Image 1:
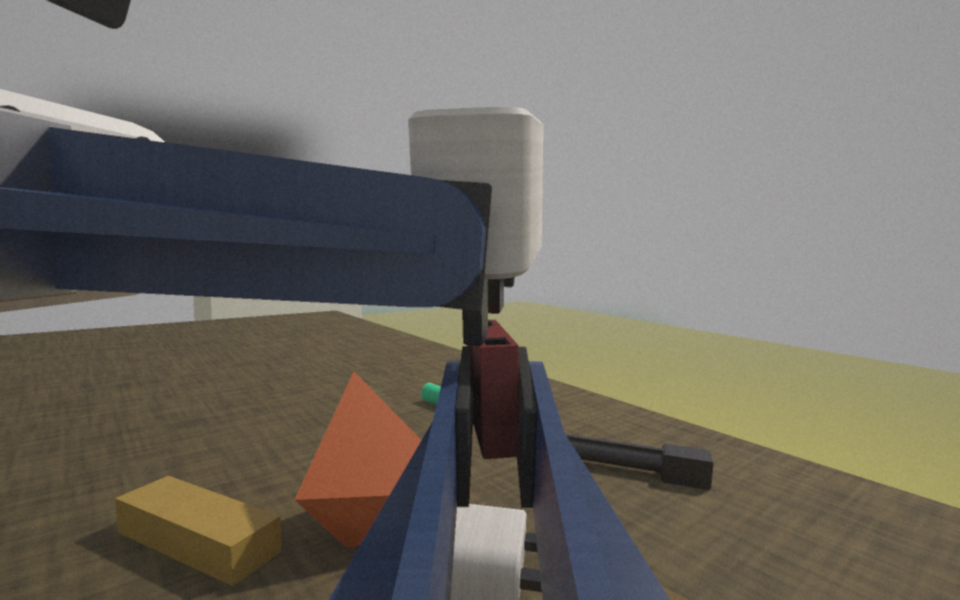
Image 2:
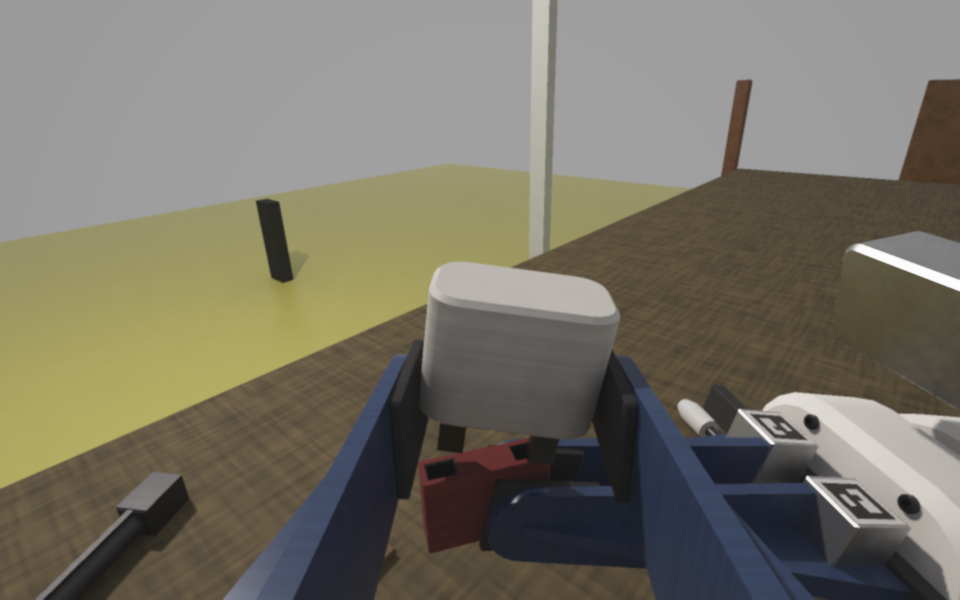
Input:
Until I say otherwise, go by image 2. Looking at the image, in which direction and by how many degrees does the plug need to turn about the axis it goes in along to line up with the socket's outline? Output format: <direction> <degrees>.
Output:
counterclockwise 19
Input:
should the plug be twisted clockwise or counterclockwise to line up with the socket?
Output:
counterclockwise
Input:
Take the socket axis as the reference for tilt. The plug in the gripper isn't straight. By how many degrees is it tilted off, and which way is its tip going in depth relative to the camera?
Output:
2°, tip toward the camera
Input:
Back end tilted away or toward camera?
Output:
away
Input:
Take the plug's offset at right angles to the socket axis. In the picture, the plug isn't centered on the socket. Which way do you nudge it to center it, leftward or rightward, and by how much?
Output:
Leftward, 2.5 mm
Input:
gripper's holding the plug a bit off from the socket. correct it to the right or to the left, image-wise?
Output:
to the left
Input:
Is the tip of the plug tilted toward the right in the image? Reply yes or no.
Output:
no
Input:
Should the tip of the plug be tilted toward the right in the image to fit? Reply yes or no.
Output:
yes
